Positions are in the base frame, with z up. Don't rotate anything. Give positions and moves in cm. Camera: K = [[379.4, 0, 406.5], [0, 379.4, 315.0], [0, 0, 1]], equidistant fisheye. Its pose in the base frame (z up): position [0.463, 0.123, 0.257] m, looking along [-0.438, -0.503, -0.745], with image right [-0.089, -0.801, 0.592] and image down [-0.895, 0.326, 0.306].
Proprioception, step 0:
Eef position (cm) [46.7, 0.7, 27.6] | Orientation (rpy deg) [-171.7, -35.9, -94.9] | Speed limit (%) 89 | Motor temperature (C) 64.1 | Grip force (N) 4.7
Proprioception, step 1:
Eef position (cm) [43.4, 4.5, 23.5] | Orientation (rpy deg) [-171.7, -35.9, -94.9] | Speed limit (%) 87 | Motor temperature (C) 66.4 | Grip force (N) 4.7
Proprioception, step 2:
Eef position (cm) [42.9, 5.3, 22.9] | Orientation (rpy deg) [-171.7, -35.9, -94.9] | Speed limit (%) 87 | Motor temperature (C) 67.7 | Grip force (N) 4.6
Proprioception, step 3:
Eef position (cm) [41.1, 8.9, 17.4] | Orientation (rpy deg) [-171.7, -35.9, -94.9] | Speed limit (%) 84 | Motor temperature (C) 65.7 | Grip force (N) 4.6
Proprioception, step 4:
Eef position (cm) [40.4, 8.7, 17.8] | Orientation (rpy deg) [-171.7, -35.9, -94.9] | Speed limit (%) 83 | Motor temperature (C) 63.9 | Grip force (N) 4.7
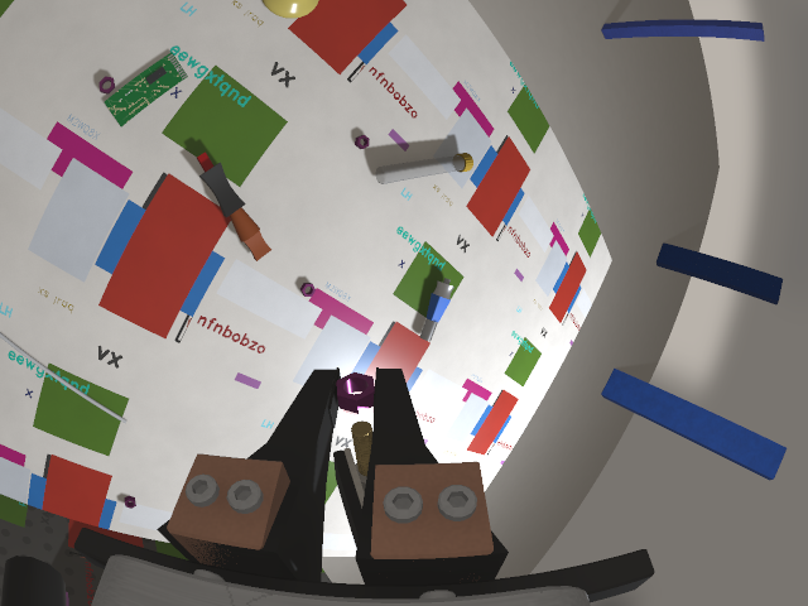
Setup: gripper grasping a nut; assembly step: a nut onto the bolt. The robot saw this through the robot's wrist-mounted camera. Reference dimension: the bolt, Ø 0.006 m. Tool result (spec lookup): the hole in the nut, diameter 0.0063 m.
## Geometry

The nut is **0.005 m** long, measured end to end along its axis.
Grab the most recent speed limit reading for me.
83%
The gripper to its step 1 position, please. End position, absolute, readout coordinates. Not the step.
[43.4, 4.5, 23.5]
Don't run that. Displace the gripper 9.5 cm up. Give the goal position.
[40.4, 8.7, 27.3]
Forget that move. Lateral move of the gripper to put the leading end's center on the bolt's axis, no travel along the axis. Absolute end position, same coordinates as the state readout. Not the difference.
[40.4, 8.8, 18.0]
